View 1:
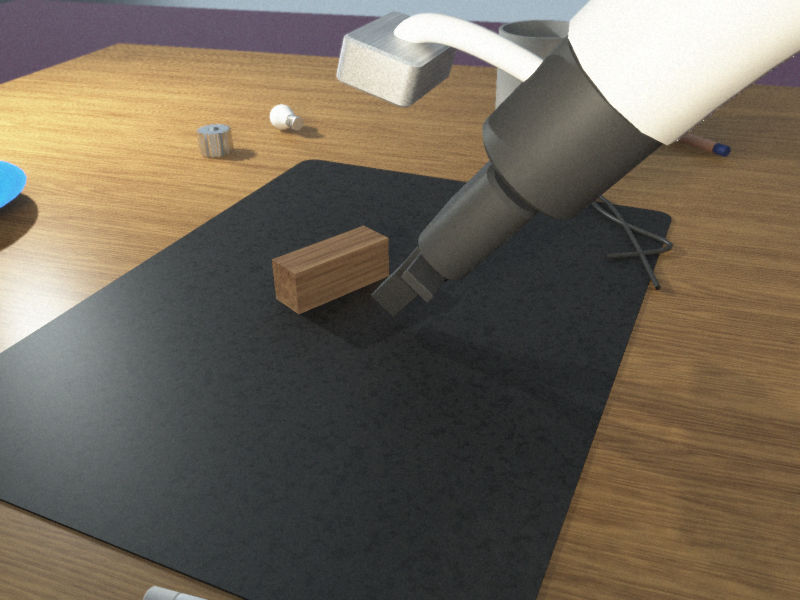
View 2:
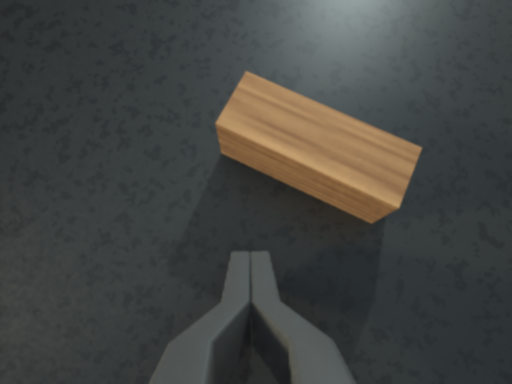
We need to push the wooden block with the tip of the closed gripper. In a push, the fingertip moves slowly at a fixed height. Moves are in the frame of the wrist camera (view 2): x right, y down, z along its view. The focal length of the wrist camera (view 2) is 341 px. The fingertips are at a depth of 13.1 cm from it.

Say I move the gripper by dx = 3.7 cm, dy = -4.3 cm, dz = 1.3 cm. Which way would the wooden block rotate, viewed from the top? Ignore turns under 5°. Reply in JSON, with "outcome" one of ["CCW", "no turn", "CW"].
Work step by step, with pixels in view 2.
The push goes from [250, 272] to [338, 164].
In view 2, it goes mostly up.
The center of mass is at [311, 150].
The push's line passes right of the center of mass.
Pushing up, right of the center of mass, turns it counterclockwise.
Answer: {"outcome": "CCW"}
